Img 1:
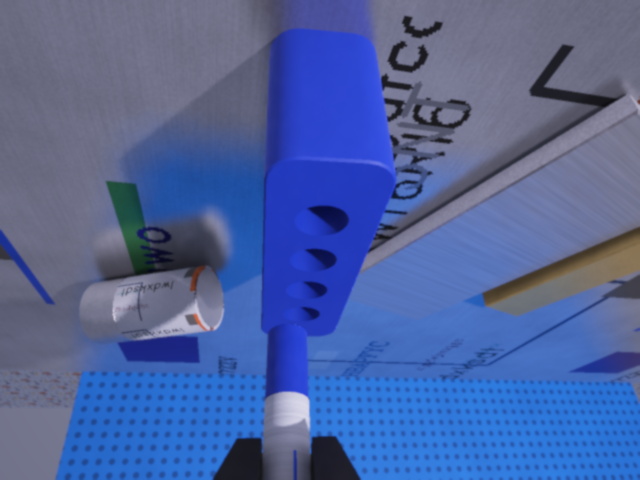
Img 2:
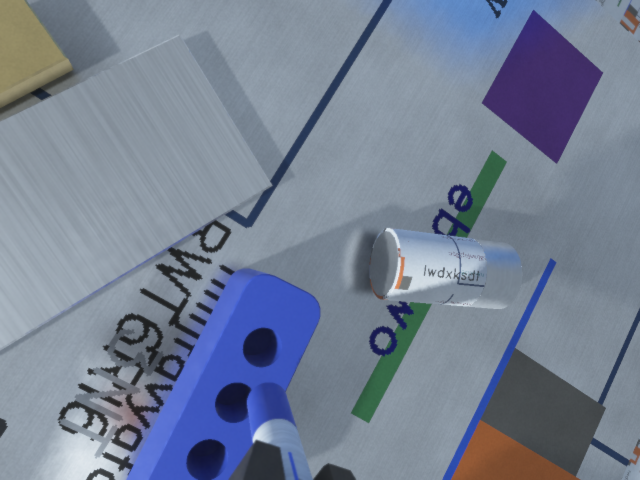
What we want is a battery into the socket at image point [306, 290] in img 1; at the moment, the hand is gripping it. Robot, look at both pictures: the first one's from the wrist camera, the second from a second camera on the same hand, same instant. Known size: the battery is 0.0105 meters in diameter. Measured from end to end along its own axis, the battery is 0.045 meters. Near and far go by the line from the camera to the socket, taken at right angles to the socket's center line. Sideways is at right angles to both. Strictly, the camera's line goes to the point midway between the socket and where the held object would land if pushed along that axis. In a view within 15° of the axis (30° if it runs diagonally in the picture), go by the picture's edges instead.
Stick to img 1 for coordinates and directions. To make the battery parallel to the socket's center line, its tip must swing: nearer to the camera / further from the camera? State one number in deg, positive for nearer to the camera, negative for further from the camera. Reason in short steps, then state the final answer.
If it were straight, the battery would be seen about 70° from end-on
It's seen about 59° from end-on
Its tail end leans 70 - 59 = 11° nearer to the camera, so its tip points further from the camera
So: 11
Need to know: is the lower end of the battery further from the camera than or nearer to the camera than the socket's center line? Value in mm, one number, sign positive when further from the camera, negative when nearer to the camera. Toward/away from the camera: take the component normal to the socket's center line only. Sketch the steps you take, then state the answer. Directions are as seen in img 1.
Img 1: tip at (287, 333), socket at (306, 290)
Img 2: tip at (267, 400), socket at (235, 402)
Let g be the gap along the axis, d the offset away from img 1's camera, and s the offset to the right in img 1
s ≈ -5.3 mm
In img 1 it looks 11.3 mm out along the axis: 0.9 g + 0.43 d + 0.01 s = 11.3
In img 2 it looks 3.1 mm out along the axis: 0.32 g - 0.67 d - 0.66 s = 3.1
Solving: g = 10.0 mm, d = 5.4 mm
So: 5.4
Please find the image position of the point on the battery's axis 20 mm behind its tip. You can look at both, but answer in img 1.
(286, 407)
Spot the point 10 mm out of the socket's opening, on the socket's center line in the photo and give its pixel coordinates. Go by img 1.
(307, 325)
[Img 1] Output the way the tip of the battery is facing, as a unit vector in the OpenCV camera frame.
[-0.04, -0.73, 0.68]
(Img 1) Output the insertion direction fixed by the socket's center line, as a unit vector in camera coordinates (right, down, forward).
[-0.03, -0.85, 0.53]
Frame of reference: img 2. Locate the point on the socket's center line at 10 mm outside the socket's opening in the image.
(240, 414)
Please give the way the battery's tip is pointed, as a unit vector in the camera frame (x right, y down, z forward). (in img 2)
[-0.22, -0.16, 0.96]
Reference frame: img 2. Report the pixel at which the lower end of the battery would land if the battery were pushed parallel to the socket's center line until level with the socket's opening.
(260, 389)
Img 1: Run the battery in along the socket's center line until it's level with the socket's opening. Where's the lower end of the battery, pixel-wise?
(287, 299)
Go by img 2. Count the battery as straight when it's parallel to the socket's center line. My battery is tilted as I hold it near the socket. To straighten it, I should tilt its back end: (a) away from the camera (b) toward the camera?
b
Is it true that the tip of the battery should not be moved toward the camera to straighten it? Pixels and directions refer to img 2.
Yes
